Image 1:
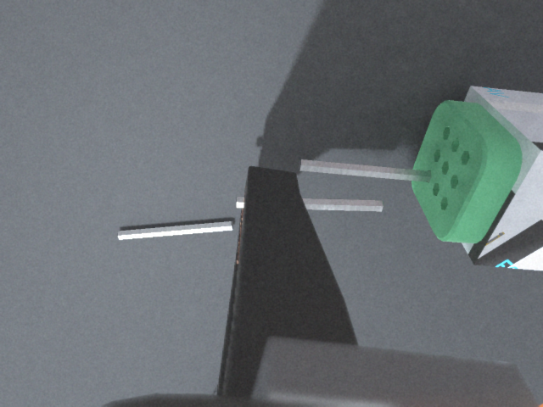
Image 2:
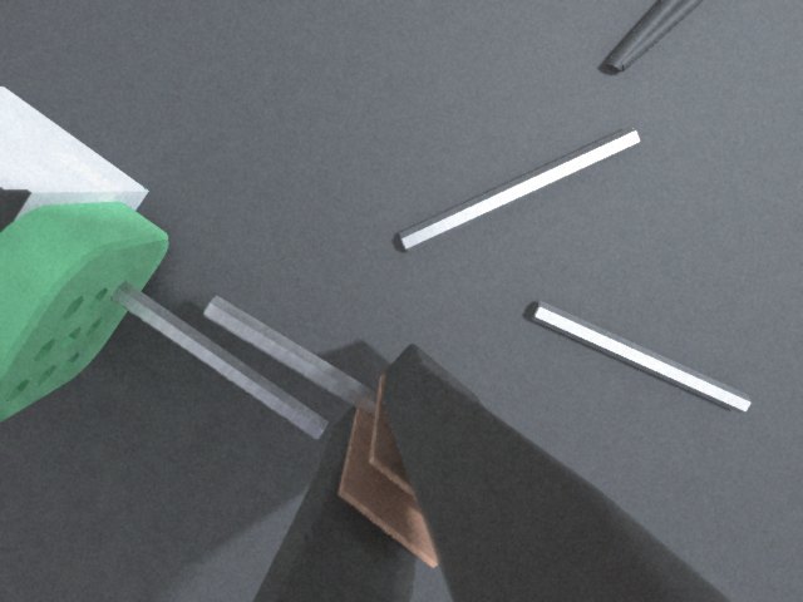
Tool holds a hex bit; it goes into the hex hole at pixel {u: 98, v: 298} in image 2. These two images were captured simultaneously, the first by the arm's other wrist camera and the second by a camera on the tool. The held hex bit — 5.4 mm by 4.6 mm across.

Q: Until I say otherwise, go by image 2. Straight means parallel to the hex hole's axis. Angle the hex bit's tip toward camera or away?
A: toward
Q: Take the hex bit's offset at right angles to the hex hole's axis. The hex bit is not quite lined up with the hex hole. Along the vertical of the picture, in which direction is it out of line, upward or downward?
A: Upward
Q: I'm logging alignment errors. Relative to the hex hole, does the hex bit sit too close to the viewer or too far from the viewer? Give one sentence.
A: It sits too close to the viewer.
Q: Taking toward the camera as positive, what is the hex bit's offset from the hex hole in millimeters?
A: 3 mm
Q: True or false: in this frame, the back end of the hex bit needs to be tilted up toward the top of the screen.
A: False
